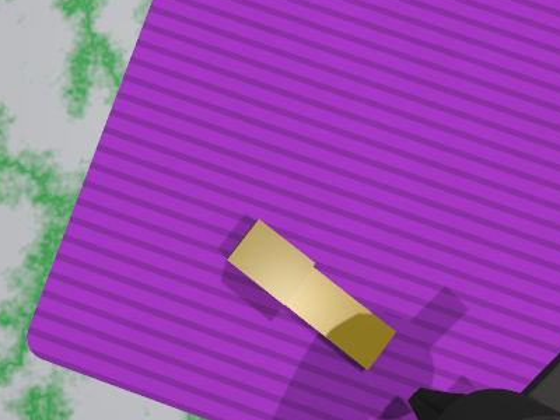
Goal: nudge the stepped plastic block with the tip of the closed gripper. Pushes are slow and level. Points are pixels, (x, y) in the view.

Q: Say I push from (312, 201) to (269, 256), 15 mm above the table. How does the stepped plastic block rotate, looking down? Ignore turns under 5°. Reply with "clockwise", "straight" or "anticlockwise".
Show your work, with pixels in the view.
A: In the view, it goes mostly down.
The center of mass is at (289, 278).
The push's line passes left of the center of mass.
Pushing down, left of the center of mass, turns it counterclockwise.
Answer: anticlockwise
